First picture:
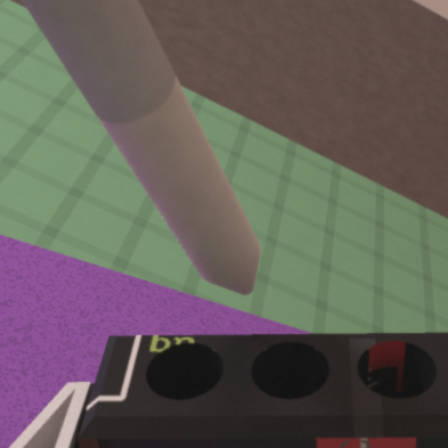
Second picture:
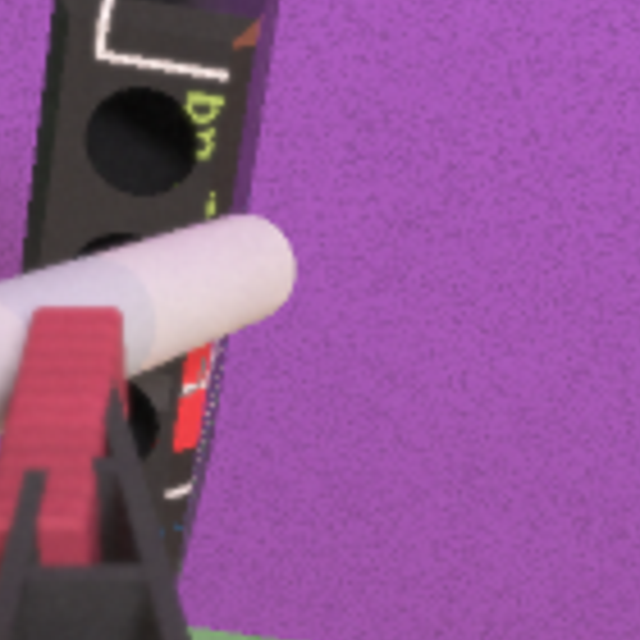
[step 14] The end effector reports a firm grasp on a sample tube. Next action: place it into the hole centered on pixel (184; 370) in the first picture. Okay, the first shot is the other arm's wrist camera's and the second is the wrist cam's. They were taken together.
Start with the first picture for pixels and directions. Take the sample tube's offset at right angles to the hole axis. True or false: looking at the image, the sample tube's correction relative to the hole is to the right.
False

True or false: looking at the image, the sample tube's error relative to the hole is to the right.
True

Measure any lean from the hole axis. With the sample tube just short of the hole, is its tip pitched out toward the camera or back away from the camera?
Back away from the camera

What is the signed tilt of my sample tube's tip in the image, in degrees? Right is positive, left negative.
15°

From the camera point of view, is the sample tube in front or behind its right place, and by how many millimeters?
Behind, 13.9 mm

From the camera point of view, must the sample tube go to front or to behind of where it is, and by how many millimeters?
To front, 13.9 mm
